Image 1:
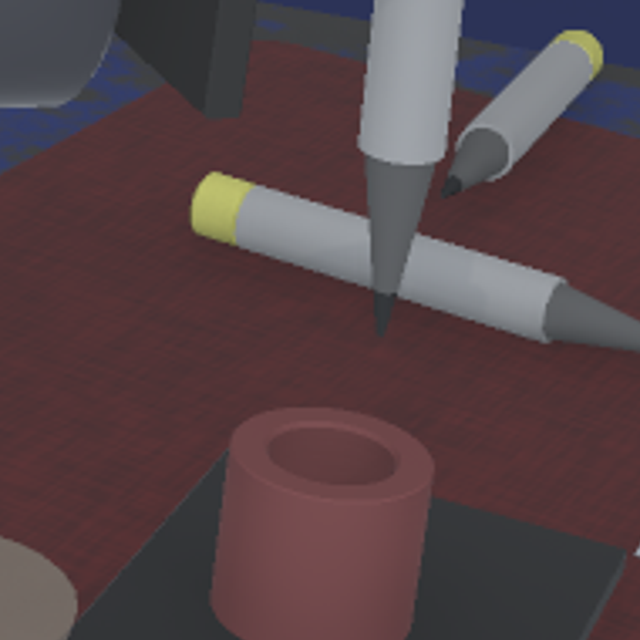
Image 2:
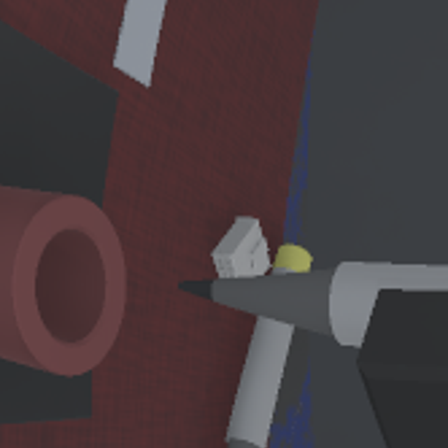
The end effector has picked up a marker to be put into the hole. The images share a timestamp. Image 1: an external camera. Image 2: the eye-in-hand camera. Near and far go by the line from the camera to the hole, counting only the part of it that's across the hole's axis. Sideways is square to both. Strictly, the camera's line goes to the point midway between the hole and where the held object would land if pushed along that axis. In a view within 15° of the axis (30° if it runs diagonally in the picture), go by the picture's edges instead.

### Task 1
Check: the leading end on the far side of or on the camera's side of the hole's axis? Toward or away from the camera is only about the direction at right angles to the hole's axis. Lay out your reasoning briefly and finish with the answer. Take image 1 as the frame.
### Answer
Image 1: leading end at (380, 334), hole at (332, 452)
Image 2: leading end at (179, 285), hole at (75, 286)
Let g be the gap along the axis, d the offset away from image 1's camera, and s the offset to the right in image 1
s ≈ 5.5 mm
In image 1 it looks 21.6 mm out along the axis: 0.9 g + 0.44 d = 21.6
In image 2 it looks -3.6 mm across the axis (down is positive): -0.96 d - 0.27 s = -3.6
Solving: g = 22.9 mm, d = 2.2 mm
So: far side
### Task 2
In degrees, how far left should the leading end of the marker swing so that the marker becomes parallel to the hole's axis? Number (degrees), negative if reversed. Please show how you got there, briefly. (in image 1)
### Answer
Leading end at (380, 334)
50 mm back along its center line: (410, 68)
If it were straight, that would be at (417, 69)
The difference has a component of 6.4 px left
At about 5.84 px/mm, that's 6.4 / 5.84 = 1.1 mm
Its rear end leans asin(1.1 / 50) = 1° that way, so its leading end points right
So: 1
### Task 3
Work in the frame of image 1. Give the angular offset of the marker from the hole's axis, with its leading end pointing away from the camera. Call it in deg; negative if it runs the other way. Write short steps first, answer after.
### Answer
Leading end at (380, 334)
50 mm back along its center line: (410, 68)
If it were straight, that would be at (417, 69)
The difference has a component of 0.1 px towards the camera
At about 1.92 px/mm, that's 0.1 / 1.92 = 0.1 mm
Its rear end leans asin(0.1 / 50) = 0° that way
So: 0
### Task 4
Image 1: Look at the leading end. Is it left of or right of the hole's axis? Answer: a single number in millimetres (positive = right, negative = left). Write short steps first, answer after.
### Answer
Leading end at (380, 334), hole at (332, 452)
Gap along the axis ≈ 23.0 mm
Pushed straight in, it lands at (363, 451)
Its miss has a component of 31.1 px right
Scale that way ≈ 5.62 px/mm
Offset = 31.1 / 5.62 = 5.5 mm
So: 5.5
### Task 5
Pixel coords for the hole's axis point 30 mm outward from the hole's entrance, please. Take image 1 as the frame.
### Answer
(353, 298)
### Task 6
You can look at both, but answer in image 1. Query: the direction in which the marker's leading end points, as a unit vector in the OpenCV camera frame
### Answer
[-0.09, 0.95, 0.30]
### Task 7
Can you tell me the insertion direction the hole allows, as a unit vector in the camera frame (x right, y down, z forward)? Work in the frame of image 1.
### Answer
[-0.11, 0.95, 0.30]
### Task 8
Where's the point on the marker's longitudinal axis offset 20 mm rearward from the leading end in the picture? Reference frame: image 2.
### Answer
(268, 296)
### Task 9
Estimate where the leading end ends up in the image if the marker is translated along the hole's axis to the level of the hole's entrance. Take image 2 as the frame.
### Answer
(90, 271)
